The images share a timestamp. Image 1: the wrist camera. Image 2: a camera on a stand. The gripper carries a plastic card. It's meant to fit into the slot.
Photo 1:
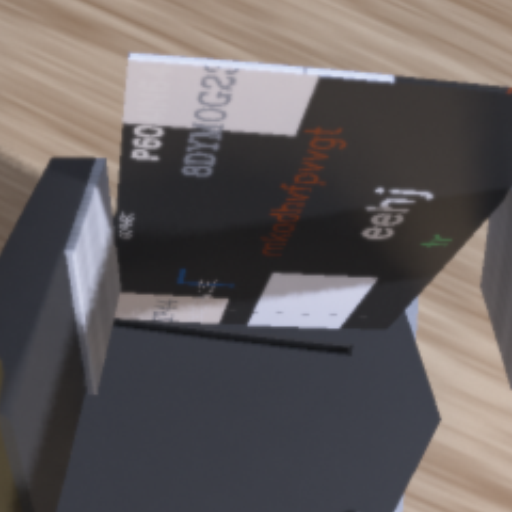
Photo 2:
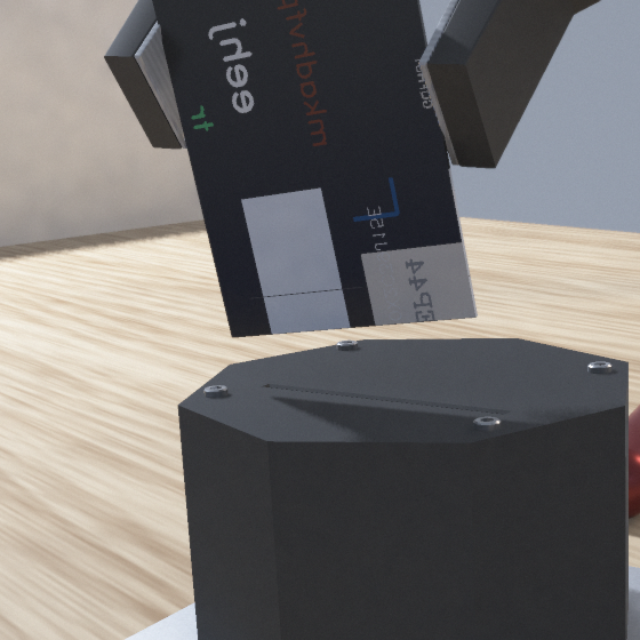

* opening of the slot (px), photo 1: (217, 334)
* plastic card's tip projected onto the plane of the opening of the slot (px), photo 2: (352, 395)
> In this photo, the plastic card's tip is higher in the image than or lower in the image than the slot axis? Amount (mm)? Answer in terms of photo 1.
0.5 mm lower
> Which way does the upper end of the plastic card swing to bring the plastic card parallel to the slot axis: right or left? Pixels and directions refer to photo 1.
left
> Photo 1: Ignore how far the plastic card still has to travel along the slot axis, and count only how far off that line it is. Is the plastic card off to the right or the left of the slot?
It's off to the right.
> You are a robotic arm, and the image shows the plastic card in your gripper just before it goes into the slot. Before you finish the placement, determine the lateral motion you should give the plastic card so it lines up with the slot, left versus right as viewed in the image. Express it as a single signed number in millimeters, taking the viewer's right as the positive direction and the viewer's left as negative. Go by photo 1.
-6.3 mm
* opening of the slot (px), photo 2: (379, 398)
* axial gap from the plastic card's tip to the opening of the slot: 13.3 mm
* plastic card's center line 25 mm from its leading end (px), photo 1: (274, 276)
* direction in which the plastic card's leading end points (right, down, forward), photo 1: [-0.16, 0.46, 0.87]
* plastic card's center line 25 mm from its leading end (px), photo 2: (321, 200)
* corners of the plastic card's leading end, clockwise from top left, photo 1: (116, 313), (379, 325), (379, 329), (116, 318)
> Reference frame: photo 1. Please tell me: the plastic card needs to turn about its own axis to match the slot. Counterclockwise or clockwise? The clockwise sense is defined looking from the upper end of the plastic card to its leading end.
clockwise
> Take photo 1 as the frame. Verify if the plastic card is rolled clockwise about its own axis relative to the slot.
no
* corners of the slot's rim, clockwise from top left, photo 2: (268, 386), (272, 384), (503, 411), (499, 412)
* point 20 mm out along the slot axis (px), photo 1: (218, 311)
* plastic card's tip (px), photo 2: (348, 327)
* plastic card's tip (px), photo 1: (250, 323)
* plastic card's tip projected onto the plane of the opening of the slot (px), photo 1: (248, 337)
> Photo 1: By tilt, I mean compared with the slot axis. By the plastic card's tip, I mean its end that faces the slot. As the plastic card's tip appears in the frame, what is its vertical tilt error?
Tip tilted down
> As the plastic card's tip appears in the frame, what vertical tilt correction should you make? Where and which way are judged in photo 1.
Tip tilted up
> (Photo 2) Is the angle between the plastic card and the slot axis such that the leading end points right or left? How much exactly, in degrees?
9° right
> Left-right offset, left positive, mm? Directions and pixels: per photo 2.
5.3 mm
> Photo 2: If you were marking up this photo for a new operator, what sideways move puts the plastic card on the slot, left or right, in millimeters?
Right, 5.3 mm
